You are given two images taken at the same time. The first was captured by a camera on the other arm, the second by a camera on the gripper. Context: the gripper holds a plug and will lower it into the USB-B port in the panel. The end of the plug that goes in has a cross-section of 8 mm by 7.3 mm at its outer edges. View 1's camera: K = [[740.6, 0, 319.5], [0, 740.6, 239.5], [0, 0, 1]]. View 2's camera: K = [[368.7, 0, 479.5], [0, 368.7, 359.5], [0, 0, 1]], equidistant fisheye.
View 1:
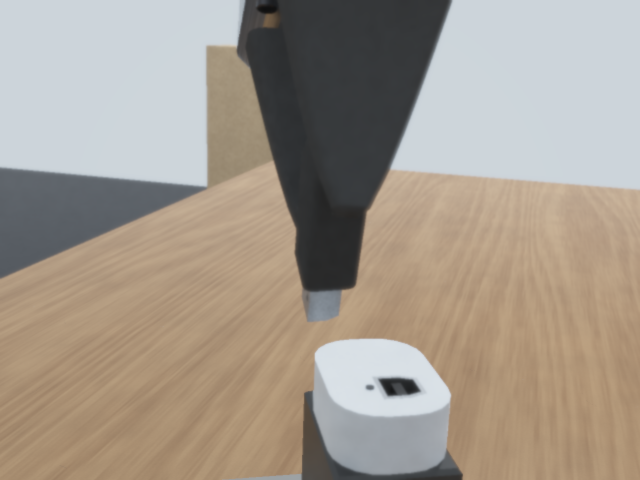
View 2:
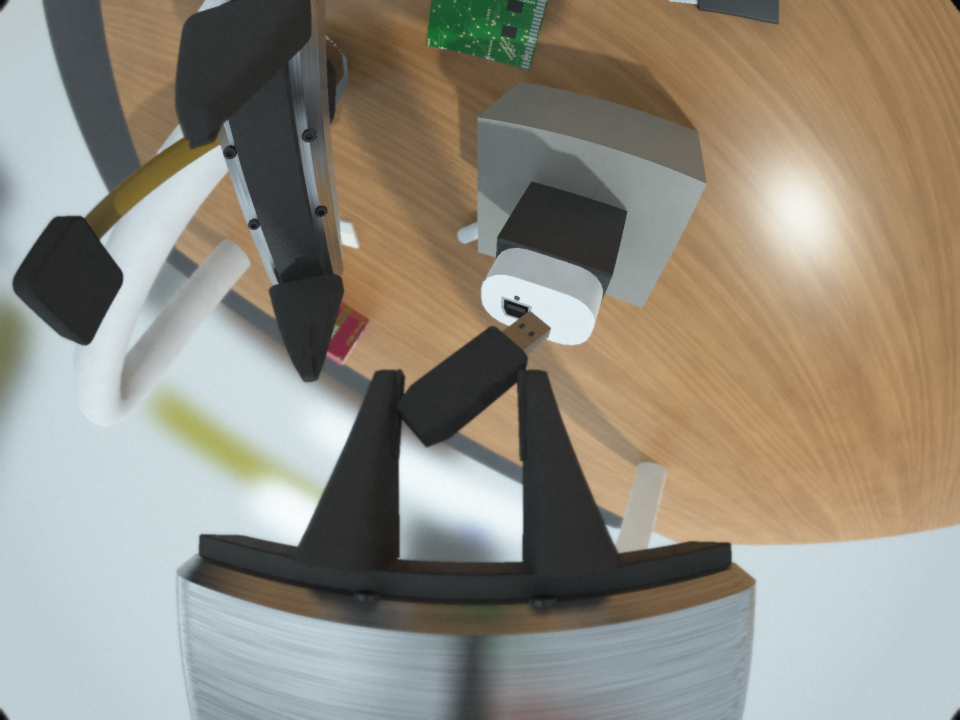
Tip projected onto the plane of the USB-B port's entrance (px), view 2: (553, 289)
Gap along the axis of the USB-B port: 14.7 mm
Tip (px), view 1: (320, 308)
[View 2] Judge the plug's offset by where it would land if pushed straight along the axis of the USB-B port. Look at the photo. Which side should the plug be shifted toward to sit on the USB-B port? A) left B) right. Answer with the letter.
A
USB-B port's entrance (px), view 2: (515, 310)
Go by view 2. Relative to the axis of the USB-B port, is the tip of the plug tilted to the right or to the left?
Right
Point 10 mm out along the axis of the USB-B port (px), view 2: (505, 332)
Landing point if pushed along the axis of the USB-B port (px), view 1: (318, 368)
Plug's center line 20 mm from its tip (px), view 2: (486, 368)
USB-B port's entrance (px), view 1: (399, 386)
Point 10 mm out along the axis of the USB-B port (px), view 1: (402, 344)
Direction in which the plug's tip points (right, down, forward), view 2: [0.74, -0.57, 0.35]
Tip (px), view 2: (539, 326)
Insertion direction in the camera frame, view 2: [0.39, -0.81, 0.45]
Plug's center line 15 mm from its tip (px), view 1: (325, 259)
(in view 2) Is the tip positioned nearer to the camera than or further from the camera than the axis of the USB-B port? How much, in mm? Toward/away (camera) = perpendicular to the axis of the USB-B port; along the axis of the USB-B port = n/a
Nearer, 17.7 mm
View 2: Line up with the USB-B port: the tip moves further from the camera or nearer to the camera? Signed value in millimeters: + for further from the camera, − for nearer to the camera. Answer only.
17.7
